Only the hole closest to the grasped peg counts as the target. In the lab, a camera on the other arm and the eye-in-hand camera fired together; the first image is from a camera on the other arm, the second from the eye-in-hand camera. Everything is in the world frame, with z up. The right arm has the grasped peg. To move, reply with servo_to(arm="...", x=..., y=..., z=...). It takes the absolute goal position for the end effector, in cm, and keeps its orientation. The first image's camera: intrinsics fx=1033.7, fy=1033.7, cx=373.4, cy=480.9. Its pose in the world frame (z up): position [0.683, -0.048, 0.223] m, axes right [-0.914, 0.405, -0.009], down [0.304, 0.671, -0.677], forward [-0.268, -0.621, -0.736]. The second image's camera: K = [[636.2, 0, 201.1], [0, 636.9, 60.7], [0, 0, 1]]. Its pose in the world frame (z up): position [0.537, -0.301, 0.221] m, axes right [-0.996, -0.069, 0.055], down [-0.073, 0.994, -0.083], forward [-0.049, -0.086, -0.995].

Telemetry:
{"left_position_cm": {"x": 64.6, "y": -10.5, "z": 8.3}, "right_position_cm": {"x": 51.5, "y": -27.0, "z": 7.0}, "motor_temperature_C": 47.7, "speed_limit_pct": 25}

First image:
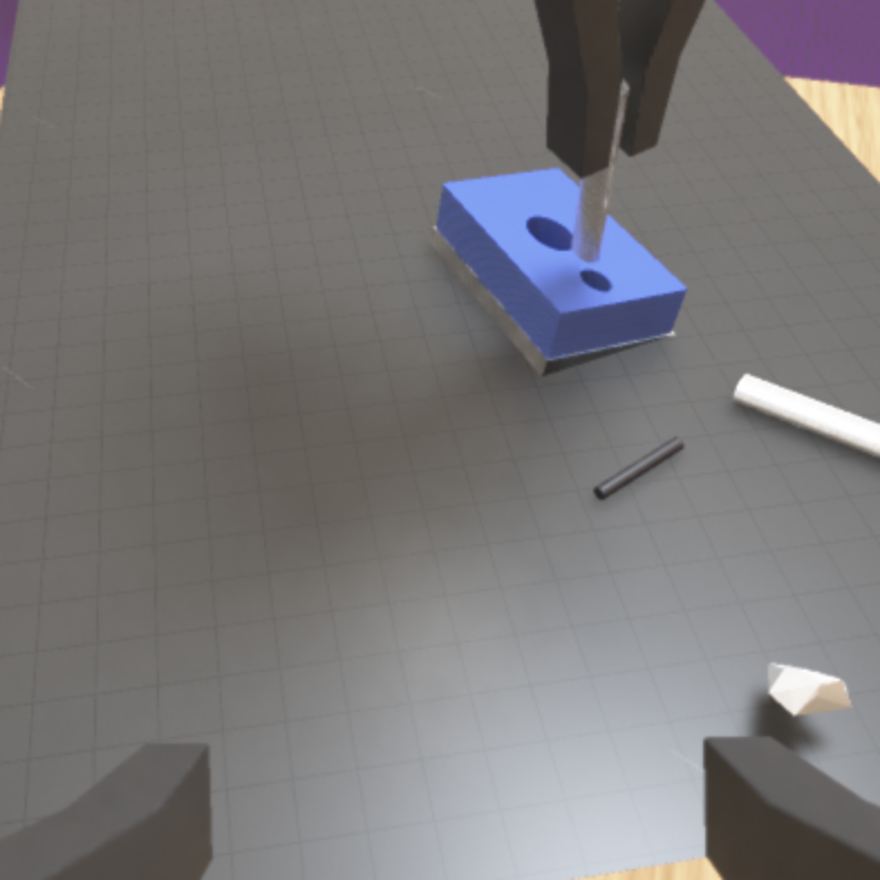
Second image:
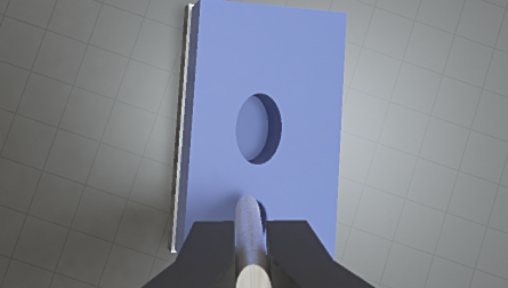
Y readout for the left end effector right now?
-10.5
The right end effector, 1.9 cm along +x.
servo_to(arm="right", x=53.4, y=-27.0, z=7.0)
